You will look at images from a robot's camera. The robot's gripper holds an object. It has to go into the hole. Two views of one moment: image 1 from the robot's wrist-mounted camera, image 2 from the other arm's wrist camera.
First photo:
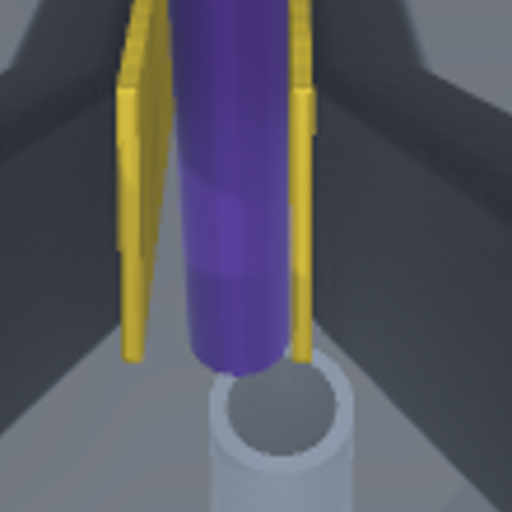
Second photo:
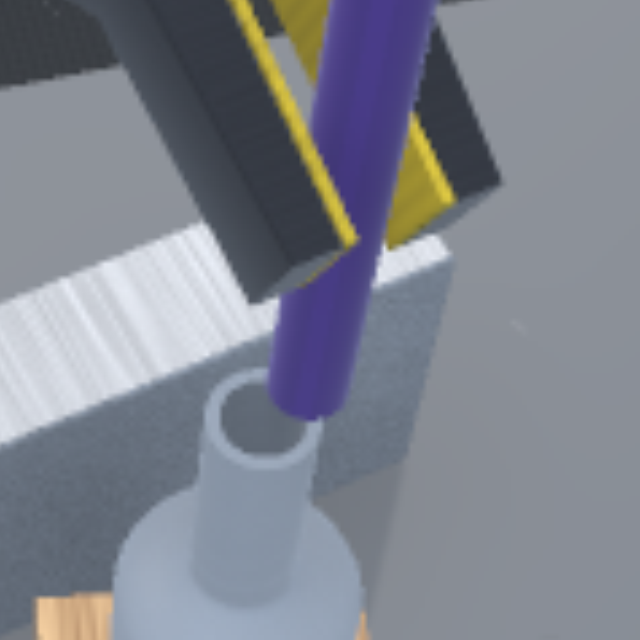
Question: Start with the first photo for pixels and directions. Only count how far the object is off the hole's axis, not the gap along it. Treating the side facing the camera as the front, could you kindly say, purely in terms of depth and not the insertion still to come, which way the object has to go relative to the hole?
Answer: Toward the front
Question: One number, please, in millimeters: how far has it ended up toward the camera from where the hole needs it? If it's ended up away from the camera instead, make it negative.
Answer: -2 mm
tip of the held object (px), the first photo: (239,330)
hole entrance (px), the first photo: (281,405)
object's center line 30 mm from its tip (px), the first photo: (230,63)
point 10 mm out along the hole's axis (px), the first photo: (281,328)
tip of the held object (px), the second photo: (308,384)
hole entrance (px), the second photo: (263,418)
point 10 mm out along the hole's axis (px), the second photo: (271,367)
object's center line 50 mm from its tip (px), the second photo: (369,73)
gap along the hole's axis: 7 mm
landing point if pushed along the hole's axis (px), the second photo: (301,420)
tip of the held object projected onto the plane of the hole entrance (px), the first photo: (240,384)
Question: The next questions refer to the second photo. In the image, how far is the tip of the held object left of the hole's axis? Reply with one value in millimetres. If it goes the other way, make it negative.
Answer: -4
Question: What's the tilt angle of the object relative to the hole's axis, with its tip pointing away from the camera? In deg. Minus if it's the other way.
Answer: 0.0
